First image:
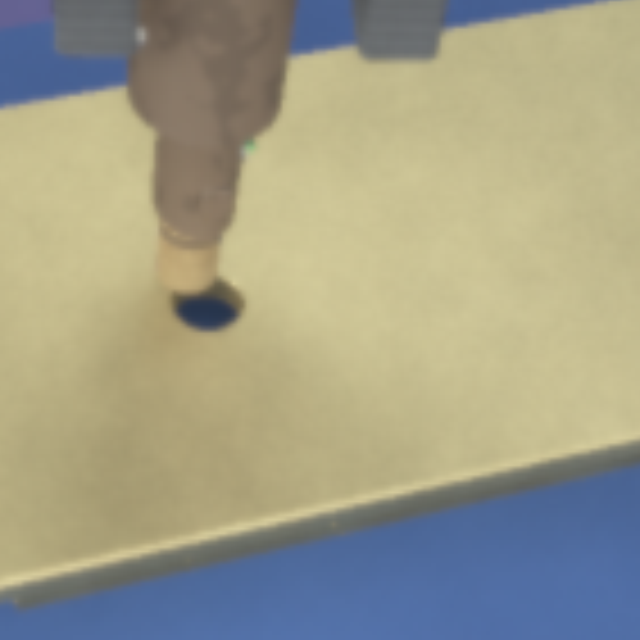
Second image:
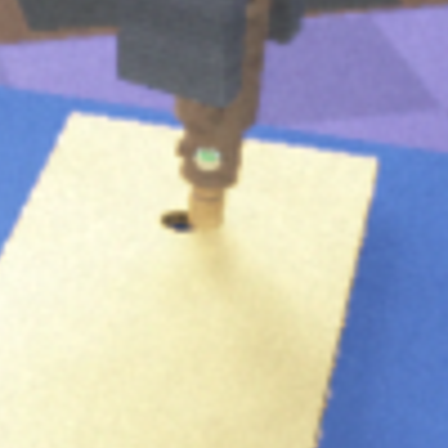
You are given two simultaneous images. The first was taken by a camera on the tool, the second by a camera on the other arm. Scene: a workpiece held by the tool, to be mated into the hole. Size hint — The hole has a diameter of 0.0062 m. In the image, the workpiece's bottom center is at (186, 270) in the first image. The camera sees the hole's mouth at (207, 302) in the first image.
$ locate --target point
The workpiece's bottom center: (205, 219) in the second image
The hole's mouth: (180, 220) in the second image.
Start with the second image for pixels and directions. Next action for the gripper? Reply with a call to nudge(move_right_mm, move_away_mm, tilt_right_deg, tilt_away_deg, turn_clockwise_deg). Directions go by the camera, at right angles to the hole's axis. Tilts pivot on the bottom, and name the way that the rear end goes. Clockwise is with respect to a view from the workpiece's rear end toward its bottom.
nudge(-3.7, -0.3, -1, 3, 0)
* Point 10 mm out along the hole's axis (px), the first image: (212, 218)
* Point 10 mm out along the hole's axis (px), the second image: (184, 163)
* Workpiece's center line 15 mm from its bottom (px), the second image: (213, 135)
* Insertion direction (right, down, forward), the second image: [-0.06, 0.77, 0.63]
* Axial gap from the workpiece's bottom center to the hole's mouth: 0.03 cm
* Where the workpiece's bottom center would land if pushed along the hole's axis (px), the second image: (205, 221)
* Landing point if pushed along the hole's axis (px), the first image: (186, 273)

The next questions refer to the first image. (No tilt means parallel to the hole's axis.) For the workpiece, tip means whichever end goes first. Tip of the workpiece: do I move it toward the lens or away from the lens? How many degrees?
Away from the lens, 2.6°

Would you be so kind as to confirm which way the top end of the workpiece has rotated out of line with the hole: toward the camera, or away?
Away
